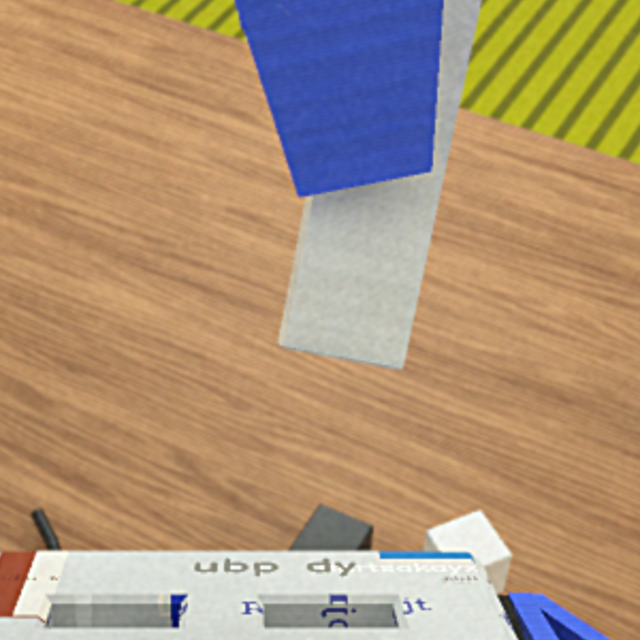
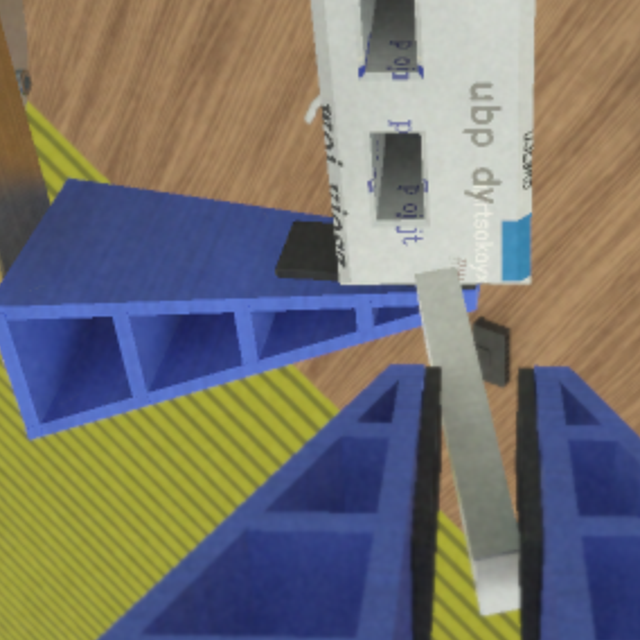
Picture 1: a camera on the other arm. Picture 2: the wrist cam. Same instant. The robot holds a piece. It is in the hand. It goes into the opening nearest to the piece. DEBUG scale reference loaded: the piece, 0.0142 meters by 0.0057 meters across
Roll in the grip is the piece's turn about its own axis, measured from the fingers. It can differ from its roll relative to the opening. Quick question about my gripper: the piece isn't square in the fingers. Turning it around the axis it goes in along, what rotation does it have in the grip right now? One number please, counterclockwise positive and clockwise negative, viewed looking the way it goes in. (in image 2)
4°
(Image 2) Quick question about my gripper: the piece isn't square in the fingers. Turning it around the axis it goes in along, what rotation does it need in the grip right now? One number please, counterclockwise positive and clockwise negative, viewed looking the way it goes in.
-4°
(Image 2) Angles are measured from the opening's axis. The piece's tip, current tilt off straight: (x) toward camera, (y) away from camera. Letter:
x
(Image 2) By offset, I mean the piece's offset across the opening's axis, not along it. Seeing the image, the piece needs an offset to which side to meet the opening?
The left
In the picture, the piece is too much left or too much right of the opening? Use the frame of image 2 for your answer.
Too much right
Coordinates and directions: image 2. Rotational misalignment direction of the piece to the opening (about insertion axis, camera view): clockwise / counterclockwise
counterclockwise
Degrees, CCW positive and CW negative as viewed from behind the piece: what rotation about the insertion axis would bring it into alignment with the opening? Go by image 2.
-4°
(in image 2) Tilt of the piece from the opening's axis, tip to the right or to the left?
Left
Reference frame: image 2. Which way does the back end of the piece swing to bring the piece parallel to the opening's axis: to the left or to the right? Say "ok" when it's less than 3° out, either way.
Left
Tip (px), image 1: (339,358)
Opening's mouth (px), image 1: (330,610)
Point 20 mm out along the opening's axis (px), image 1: (335,453)
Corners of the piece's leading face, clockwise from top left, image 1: (277,345), (391,367), (402,370), (283,348)
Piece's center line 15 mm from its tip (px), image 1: (365,228)
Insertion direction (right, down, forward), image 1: [0.00, 0.92, 0.39]
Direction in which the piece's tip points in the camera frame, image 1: [-0.18, 0.96, 0.20]
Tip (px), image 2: (439,302)
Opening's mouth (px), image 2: (397,180)
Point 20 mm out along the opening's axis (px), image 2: (390,258)
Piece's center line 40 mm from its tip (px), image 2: (495,555)
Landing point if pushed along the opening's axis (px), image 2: (445,183)
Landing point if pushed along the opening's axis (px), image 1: (331,585)
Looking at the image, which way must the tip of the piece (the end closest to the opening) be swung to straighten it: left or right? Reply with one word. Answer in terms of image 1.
right
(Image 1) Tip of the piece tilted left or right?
Left
